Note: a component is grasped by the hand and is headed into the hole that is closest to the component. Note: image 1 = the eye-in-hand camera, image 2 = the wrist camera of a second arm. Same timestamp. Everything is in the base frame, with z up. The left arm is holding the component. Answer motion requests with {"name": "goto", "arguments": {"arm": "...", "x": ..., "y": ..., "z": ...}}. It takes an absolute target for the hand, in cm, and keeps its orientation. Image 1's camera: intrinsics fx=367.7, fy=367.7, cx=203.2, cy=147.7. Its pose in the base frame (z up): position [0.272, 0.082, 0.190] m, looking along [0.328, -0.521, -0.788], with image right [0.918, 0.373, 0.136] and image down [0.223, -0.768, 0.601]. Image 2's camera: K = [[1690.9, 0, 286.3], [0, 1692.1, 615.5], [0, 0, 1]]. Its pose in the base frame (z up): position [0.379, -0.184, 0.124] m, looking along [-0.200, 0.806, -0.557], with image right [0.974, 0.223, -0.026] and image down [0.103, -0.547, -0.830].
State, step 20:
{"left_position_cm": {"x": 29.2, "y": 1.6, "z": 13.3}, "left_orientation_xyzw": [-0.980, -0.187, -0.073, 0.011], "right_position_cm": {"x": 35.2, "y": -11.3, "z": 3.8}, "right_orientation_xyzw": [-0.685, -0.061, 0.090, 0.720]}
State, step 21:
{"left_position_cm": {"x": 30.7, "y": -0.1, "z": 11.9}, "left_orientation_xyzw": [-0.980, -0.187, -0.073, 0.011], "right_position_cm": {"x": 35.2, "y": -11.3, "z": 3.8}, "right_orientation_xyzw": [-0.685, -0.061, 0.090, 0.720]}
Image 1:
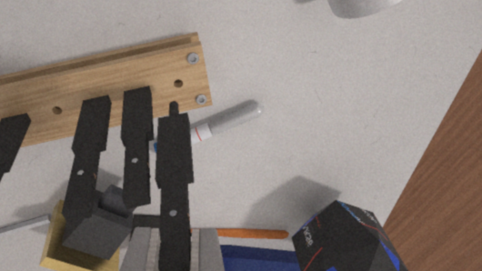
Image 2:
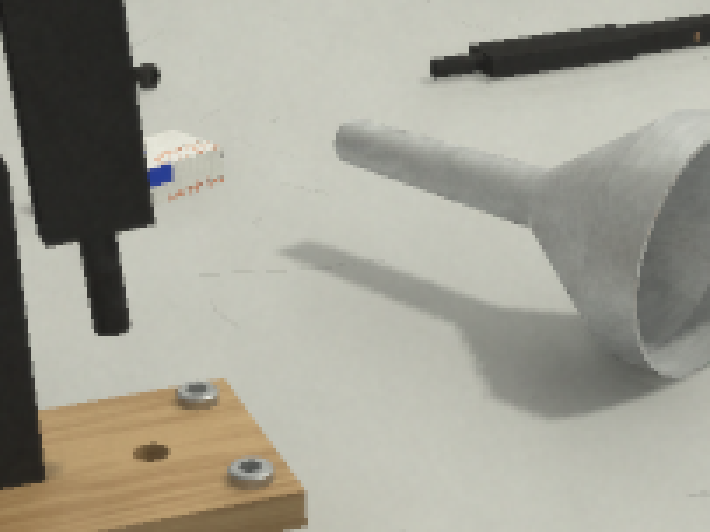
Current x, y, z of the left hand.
{"x": 30.7, "y": -0.1, "z": 11.9}
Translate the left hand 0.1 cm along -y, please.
{"name": "goto", "arguments": {"arm": "left", "x": 30.7, "y": -0.2, "z": 11.9}}
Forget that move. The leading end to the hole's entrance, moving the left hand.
{"name": "goto", "arguments": {"arm": "left", "x": 31.0, "y": 0.2, "z": 10.0}}
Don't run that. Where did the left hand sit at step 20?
{"x": 29.2, "y": 1.6, "z": 13.3}
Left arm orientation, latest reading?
[-0.980, -0.187, -0.073, 0.011]
